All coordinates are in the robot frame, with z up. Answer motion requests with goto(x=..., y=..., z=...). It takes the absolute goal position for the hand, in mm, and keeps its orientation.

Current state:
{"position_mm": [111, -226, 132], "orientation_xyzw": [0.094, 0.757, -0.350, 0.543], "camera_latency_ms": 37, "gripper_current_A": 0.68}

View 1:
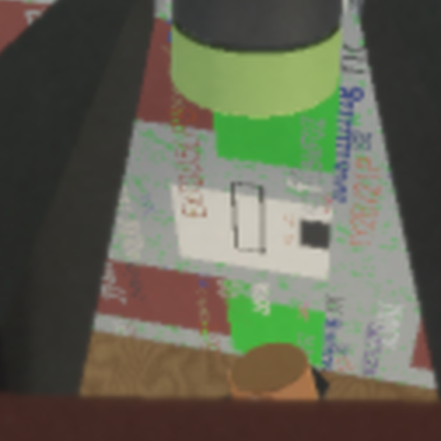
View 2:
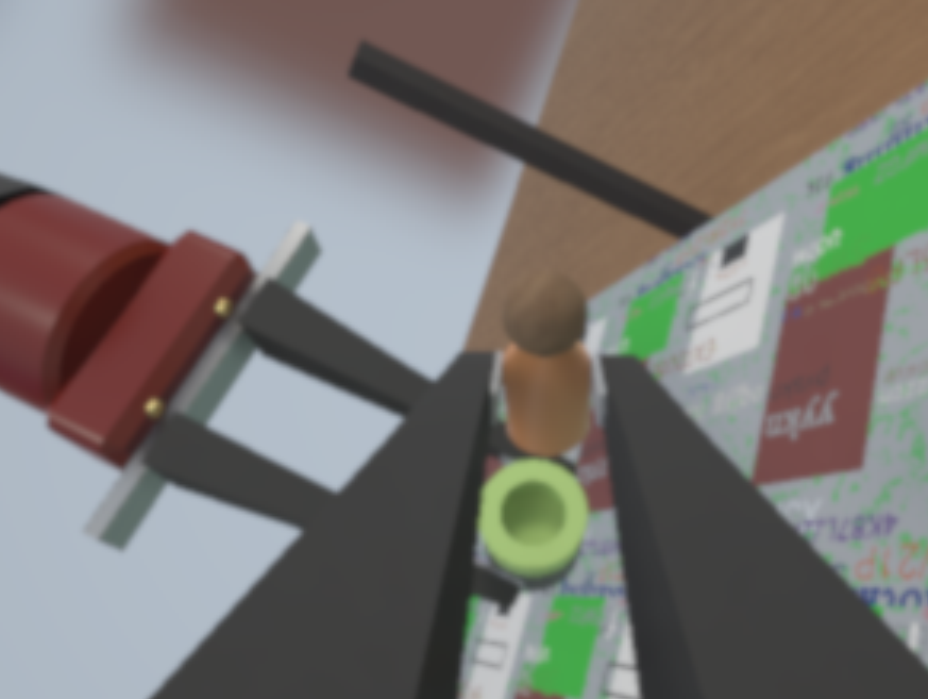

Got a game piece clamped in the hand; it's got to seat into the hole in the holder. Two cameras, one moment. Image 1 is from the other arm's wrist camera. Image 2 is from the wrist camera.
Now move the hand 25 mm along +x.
goto(x=136, y=-226, z=132)
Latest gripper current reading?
0.68 A
